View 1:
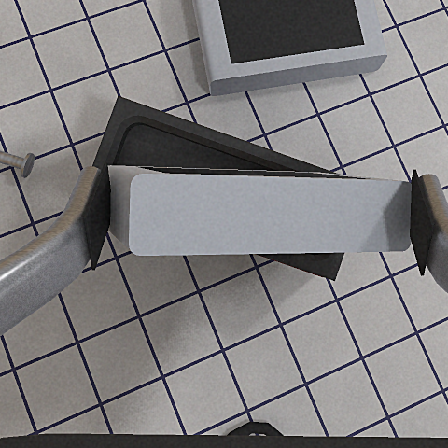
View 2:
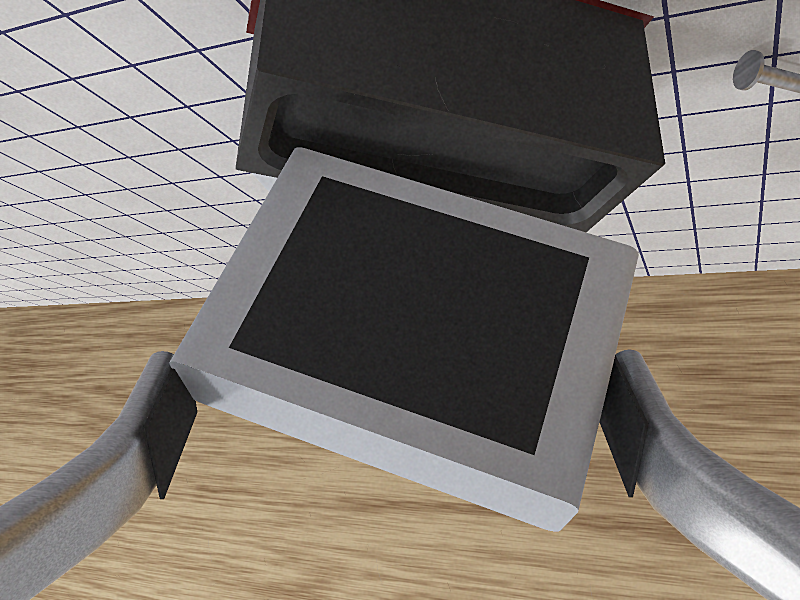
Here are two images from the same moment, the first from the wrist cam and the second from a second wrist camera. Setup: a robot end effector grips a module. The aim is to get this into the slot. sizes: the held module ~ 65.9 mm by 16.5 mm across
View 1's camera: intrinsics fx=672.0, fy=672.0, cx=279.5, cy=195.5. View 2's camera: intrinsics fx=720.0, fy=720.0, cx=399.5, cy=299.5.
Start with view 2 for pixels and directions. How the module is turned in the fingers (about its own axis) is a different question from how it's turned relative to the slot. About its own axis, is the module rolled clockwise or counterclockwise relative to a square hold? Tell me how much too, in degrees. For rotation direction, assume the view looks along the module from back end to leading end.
1 deg clockwise
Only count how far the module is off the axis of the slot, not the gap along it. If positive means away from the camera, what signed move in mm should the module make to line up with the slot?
+3.3 mm
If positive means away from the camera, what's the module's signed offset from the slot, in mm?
-3.3 mm
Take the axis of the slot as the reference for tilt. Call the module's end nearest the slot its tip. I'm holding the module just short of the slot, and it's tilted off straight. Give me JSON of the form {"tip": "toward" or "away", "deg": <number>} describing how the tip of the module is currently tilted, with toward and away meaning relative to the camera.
{"tip": "away", "deg": 8}
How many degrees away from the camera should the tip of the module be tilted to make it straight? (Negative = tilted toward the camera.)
-8°
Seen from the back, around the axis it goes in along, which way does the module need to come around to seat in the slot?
Clockwise
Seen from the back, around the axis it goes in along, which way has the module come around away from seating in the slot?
Counterclockwise
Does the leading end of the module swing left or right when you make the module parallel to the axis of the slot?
Left
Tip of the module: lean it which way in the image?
Left
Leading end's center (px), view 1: [220, 198]
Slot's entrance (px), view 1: [226, 188]
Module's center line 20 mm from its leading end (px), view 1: [243, 204]
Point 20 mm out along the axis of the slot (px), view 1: [225, 185]
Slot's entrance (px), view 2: [446, 168]
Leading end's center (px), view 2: [456, 222]
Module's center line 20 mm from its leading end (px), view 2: [421, 308]
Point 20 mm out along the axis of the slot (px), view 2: [447, 256]
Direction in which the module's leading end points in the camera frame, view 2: [0.34, -0.81, 0.48]
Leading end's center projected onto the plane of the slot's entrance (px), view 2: [455, 158]
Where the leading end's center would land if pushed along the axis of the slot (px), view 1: [221, 200]
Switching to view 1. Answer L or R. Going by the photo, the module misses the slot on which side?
L
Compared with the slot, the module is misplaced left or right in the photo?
Left
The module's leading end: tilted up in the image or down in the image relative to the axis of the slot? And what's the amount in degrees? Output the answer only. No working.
6 deg up
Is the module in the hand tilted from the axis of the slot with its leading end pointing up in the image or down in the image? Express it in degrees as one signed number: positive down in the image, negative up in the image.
-6
